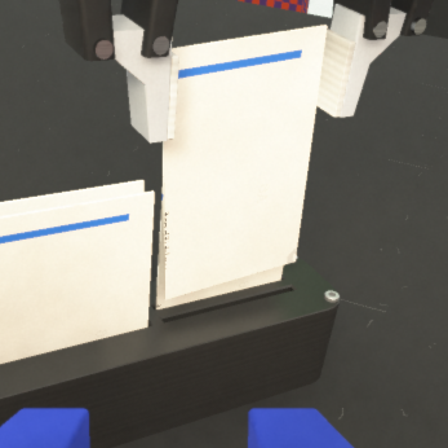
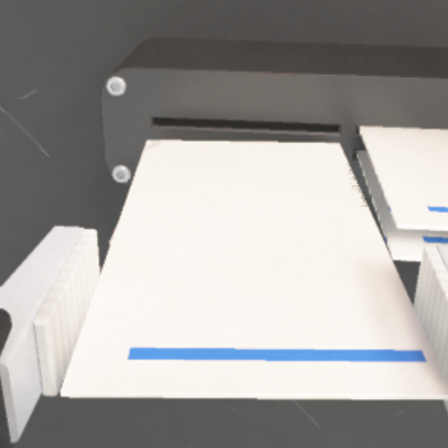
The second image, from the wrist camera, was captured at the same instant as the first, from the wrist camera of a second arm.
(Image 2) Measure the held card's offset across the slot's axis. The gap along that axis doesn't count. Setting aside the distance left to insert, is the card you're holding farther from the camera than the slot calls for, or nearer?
Farther

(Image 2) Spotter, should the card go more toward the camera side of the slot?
Yes

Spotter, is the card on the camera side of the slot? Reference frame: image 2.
No

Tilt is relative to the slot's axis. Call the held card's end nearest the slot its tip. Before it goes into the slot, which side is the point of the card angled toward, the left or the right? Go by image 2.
It's angled toward the left.
